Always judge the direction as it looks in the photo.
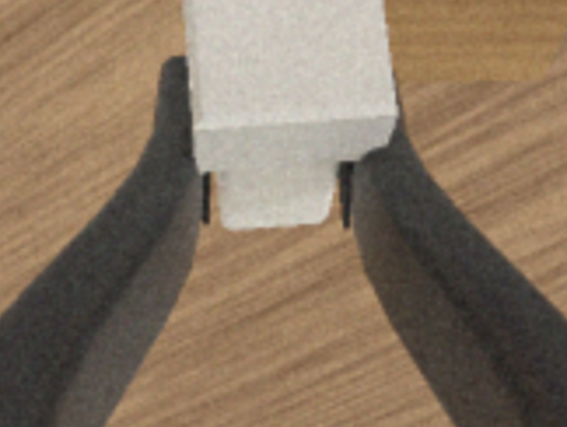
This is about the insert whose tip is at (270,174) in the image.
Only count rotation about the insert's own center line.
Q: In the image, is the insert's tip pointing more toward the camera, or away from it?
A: away
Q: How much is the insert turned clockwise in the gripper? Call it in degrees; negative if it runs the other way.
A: -6
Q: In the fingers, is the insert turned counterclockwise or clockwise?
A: counterclockwise
